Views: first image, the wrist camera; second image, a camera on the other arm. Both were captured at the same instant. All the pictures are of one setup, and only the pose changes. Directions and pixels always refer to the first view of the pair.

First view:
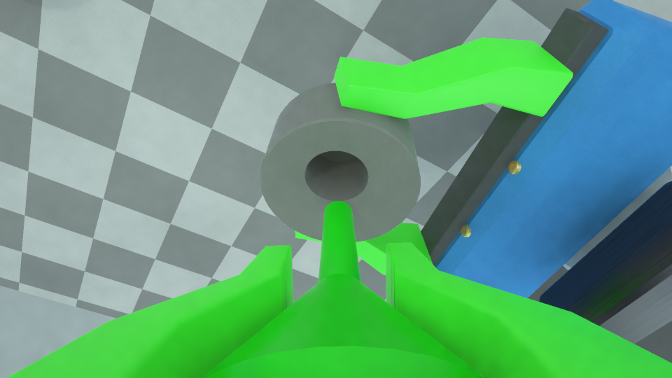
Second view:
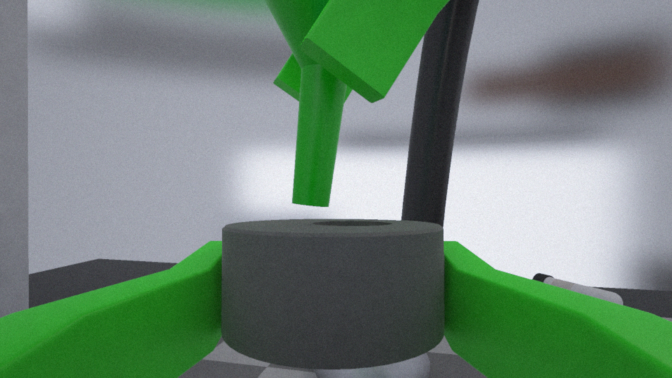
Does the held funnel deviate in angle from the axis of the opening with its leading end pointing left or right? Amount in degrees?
left, 3 degrees
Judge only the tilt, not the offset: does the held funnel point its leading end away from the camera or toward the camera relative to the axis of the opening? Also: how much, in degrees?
away, 6 degrees
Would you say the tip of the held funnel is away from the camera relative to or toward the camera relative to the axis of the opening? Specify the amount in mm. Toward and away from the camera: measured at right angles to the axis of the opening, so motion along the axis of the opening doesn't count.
away, 11 mm
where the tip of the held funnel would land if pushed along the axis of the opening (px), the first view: (339, 202)

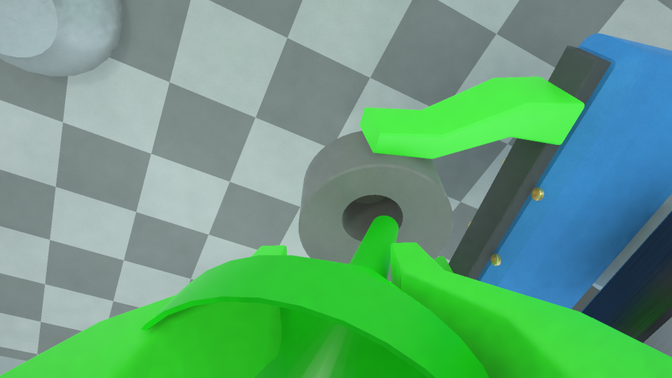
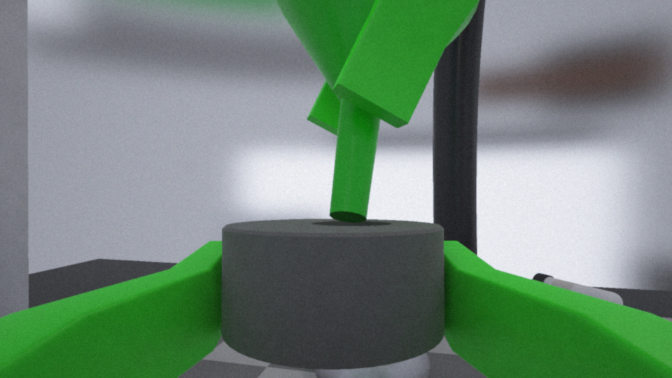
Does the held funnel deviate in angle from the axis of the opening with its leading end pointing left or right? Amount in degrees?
right, 15 degrees
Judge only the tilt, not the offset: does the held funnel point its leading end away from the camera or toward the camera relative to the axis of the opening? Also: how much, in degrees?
away, 15 degrees
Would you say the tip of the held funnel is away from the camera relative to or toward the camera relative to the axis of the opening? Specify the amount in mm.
away, 3 mm
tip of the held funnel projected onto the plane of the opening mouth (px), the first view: (384, 224)
